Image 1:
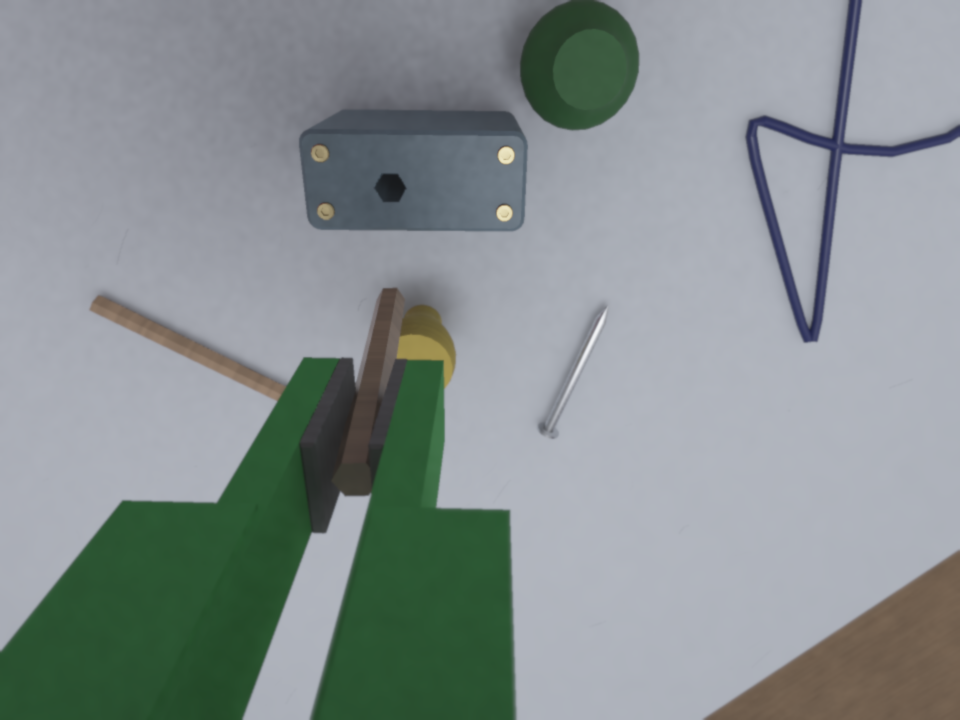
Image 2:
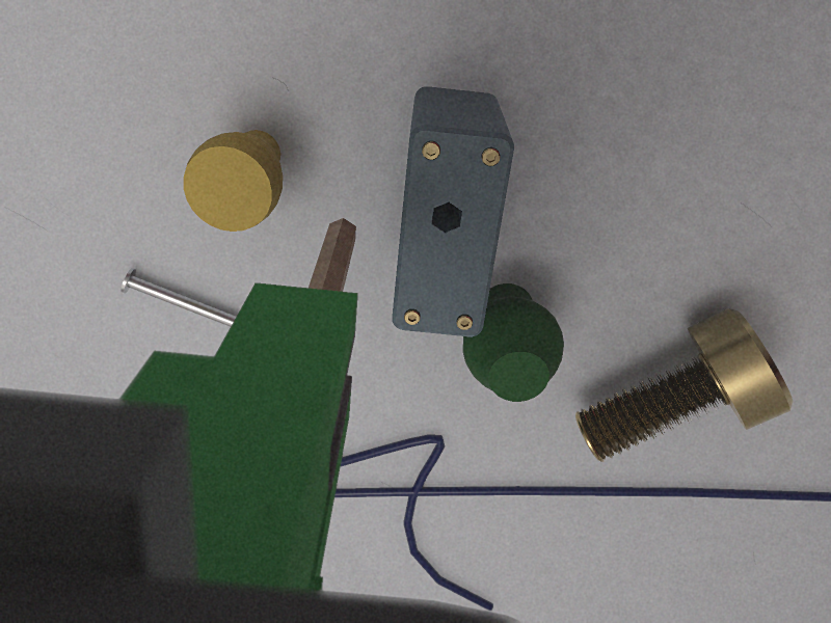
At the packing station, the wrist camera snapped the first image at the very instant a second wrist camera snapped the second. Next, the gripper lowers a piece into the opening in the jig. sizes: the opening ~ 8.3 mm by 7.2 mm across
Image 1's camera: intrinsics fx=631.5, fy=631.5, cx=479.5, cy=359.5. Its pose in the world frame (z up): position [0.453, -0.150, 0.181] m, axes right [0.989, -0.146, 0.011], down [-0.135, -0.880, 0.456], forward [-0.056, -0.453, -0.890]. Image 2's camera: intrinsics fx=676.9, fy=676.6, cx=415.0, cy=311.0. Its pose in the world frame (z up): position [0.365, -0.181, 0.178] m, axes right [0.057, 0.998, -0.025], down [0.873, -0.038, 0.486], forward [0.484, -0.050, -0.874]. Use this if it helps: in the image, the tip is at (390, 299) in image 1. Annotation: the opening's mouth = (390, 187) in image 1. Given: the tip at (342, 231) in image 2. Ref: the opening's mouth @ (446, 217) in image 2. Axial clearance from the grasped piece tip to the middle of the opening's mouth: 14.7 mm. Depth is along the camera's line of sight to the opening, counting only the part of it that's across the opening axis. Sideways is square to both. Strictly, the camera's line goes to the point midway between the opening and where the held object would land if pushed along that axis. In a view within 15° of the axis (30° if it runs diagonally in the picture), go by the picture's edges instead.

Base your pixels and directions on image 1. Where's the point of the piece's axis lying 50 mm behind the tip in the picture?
(370, 400)

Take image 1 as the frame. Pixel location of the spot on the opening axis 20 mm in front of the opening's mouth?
(380, 206)

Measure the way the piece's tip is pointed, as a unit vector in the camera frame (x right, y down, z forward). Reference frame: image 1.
[-0.05, -0.46, 0.89]

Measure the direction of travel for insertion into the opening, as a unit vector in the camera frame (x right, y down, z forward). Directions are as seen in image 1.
[-0.01, -0.46, 0.89]

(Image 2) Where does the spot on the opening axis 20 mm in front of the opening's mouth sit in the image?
(448, 249)

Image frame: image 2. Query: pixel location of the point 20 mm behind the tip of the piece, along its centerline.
(331, 272)

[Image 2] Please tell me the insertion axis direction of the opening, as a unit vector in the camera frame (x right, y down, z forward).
[0.03, -0.49, 0.87]

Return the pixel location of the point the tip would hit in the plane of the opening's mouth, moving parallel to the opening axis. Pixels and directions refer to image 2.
(349, 209)

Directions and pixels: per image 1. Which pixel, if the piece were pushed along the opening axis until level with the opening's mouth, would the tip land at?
(396, 279)

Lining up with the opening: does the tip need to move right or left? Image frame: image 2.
right

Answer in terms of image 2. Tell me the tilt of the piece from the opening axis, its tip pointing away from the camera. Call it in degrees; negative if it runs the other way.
-2

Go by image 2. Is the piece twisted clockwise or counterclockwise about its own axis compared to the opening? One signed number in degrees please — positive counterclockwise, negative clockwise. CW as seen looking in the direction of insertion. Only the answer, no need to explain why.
0

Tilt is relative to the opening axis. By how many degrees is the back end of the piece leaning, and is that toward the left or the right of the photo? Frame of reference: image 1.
2°, toward the right.
